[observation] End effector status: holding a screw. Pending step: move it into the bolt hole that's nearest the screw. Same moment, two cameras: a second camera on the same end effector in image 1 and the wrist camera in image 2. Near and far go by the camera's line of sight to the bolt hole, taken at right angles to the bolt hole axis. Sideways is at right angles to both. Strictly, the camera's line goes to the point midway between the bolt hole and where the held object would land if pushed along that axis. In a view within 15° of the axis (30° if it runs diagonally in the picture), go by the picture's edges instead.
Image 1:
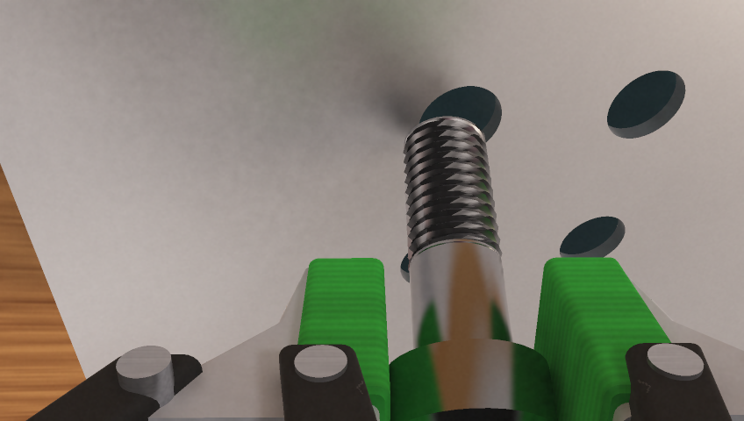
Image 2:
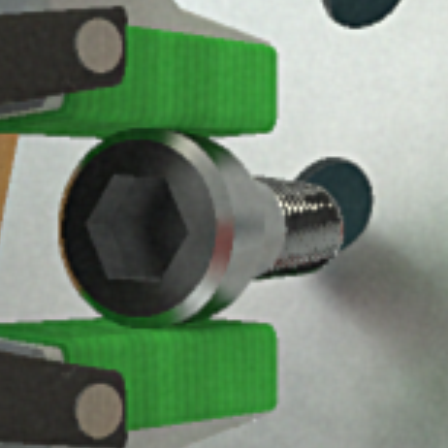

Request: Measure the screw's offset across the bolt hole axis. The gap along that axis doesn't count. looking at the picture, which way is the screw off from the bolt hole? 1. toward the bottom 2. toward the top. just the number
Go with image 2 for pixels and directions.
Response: 1
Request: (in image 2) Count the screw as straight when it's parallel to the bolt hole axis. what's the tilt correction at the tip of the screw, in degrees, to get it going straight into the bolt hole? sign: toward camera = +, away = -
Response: +12.9°
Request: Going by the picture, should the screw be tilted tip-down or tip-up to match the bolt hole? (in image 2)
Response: tip-down
